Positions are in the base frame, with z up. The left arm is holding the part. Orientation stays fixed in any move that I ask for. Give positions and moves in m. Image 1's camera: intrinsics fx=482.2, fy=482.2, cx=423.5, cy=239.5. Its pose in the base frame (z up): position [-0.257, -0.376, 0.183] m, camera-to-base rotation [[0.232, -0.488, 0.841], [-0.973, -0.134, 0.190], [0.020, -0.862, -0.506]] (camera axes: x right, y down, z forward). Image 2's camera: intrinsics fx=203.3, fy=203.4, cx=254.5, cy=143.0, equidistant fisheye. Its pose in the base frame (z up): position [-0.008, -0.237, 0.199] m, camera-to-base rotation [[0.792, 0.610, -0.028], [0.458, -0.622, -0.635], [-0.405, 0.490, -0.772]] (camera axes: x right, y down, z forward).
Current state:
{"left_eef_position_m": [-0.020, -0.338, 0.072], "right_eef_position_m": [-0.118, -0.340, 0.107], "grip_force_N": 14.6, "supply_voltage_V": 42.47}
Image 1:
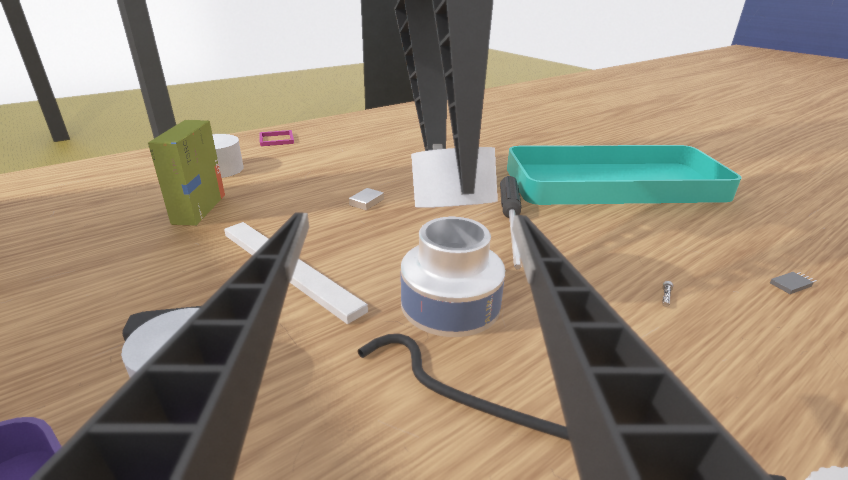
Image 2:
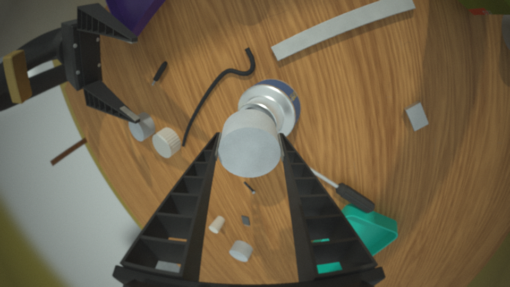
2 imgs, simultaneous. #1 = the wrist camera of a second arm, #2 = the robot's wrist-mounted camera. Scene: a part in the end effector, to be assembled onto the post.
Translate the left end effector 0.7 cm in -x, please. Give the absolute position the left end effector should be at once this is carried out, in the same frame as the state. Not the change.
[-0.027, -0.338, 0.072]

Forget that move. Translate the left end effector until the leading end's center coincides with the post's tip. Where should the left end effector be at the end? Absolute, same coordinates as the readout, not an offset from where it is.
[-0.022, -0.338, 0.055]
